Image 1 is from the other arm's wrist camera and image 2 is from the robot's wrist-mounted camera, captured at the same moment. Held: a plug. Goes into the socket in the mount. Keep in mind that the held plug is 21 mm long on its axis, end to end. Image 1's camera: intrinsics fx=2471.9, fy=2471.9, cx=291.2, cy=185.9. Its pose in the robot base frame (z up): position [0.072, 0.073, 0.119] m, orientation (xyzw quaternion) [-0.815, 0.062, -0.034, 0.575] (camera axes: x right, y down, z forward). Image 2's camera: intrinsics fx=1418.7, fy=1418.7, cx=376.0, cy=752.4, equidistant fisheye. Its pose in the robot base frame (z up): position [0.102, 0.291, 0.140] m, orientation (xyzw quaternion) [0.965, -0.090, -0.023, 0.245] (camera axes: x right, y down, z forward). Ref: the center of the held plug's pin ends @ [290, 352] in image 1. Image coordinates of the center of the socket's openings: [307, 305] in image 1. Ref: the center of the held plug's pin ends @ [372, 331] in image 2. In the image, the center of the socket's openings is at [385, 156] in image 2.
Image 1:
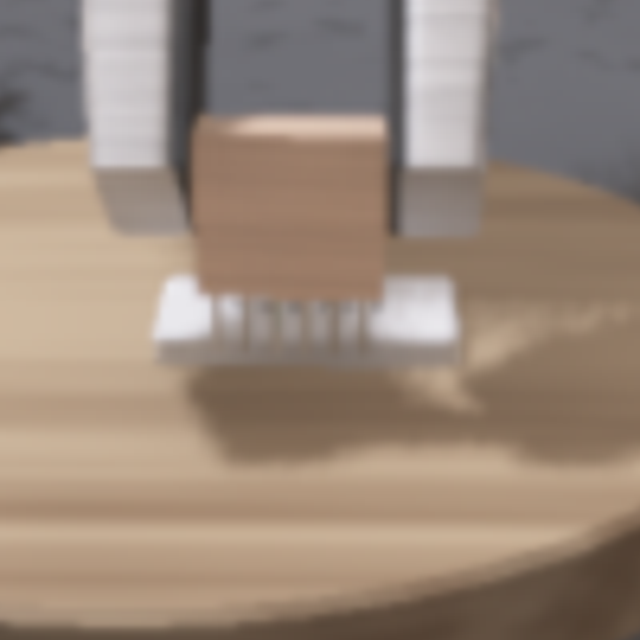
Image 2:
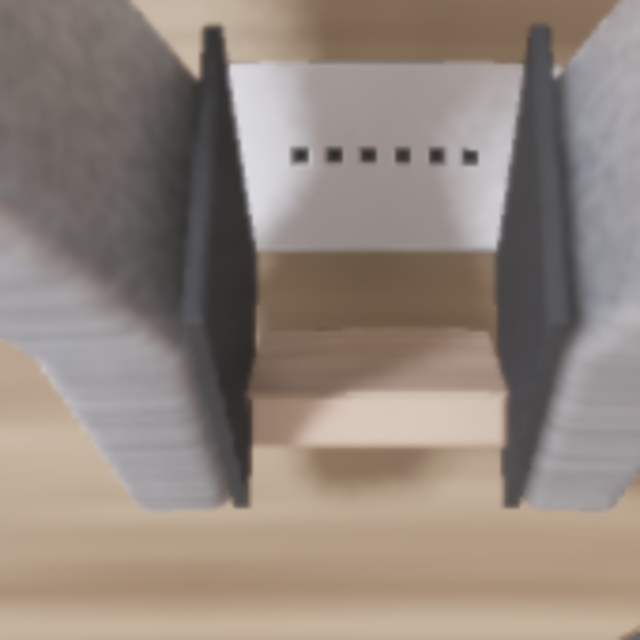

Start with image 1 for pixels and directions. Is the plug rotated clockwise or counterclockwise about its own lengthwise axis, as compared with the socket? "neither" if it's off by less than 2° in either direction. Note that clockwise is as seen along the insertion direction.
neither
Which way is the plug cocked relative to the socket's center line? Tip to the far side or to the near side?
far side
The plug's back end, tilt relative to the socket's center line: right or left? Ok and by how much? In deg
right, 1°
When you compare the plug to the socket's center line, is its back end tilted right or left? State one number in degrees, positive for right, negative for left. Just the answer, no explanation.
+1
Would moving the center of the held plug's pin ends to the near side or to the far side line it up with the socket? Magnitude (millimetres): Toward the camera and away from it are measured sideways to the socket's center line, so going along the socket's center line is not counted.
far side, 13 mm
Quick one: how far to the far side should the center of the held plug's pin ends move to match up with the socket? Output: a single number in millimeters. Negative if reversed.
+13
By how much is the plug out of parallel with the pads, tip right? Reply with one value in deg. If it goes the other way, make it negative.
-1
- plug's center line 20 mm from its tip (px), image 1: [290, 139]
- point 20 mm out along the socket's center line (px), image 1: [304, 99]
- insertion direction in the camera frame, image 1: [0.02, 0.94, 0.34]
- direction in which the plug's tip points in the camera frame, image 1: [0.00, 0.92, 0.40]
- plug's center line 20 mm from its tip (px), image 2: [377, 413]
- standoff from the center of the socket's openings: 1 mm
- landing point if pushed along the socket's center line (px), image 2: [372, 328]
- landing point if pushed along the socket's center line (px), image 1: [290, 364]
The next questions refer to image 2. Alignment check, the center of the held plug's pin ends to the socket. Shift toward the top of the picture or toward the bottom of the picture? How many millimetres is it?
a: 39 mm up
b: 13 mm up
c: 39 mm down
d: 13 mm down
b
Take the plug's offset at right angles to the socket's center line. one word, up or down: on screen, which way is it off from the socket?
down
